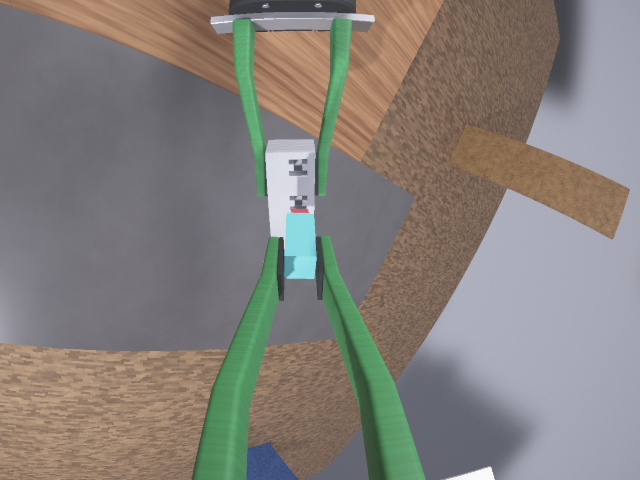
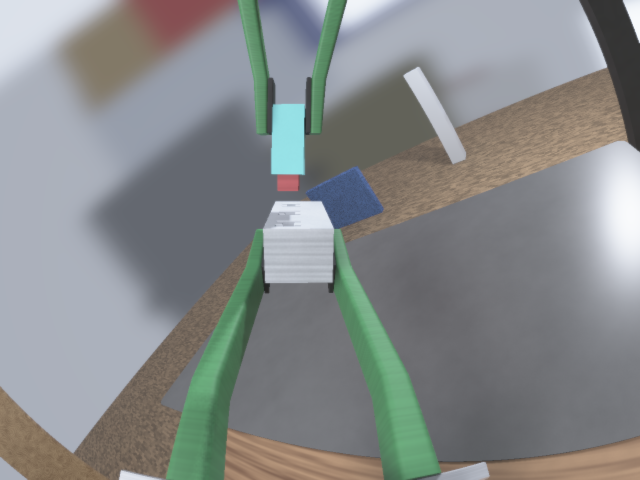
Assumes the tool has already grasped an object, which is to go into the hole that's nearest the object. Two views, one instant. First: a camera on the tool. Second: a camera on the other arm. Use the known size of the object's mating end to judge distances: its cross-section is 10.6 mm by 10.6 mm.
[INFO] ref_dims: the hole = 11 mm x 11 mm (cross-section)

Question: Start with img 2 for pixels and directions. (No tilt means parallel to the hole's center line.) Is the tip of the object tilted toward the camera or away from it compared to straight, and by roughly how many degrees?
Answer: Toward the camera, 5°

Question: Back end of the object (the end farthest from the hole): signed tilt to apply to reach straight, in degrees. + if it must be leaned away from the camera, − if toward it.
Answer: -5°

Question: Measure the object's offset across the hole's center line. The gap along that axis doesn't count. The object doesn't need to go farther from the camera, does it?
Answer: No, it doesn't.

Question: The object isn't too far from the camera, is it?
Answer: Yes, it is.

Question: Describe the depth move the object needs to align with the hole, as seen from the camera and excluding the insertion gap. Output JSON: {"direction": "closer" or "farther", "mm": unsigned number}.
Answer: {"direction": "closer", "mm": 1.9}
